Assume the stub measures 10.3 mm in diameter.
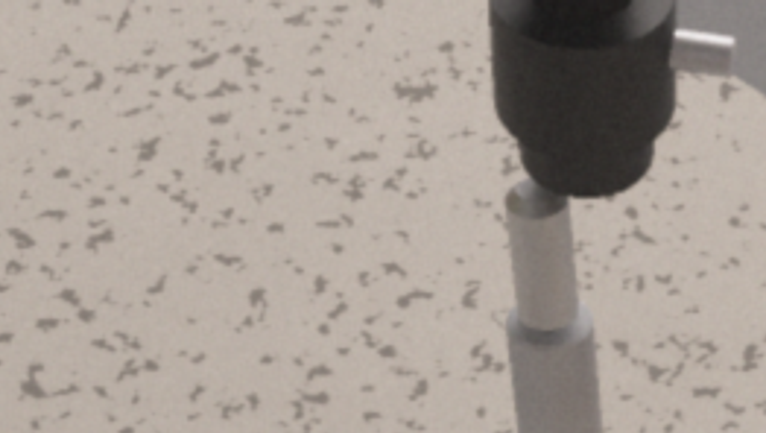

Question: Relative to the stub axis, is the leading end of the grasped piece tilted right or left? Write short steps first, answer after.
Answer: Leading end at (586, 151)
20 mm back along its center line: (584, 57)
If it were straight, that would be at (577, 47)
The difference has a component of 5.5 px right
At about 6.5 px/mm, that's 5.5 / 6.5 = 0.8 mm
Its upper end leans asin(0.8 / 20) = 2° that way, so its leading end points left
Final answer: left

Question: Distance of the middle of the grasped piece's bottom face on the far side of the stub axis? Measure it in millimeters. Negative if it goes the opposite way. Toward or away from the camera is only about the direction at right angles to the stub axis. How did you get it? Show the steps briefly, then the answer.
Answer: Leading end at (586, 151), stub at (535, 188)
Gap along the axis ≈ 4.1 mm
Pushed straight on, it lands at (588, 171)
Its miss has a component of 12.9 px away from the camera
Scale that way ≈ 3.94 px/mm
Offset = 12.9 / 3.94 = 3.3 mm
Final answer: 3.3

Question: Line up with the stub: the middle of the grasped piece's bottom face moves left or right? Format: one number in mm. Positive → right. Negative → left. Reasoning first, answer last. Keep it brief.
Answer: Leading end at (586, 151), stub at (535, 188)
Gap along the axis ≈ 4.1 mm
Pushed straight on, it lands at (588, 171)
Its miss has a component of 53.9 px right
Scale that way ≈ 6.3 px/mm
Offset = 53.9 / 6.3 = 8.6 mm
Final answer: -8.6

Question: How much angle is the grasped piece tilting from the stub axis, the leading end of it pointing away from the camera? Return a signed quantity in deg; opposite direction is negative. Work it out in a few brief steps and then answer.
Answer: If it were straight, the grasped piece would be seen about 52° from end-on
It's seen about 45° from end-on
Its upper end leans 52 - 45 = 7° towards the camera, so its leading end points away from the camera
Final answer: 7

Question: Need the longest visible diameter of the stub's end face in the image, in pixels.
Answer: 39 px

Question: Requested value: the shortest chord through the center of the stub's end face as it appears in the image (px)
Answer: 25 px

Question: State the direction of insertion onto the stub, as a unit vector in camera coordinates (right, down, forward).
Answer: [-0.01, 0.65, 0.76]

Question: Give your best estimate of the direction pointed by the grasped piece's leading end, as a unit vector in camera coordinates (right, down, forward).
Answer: [-0.07, 0.56, 0.83]
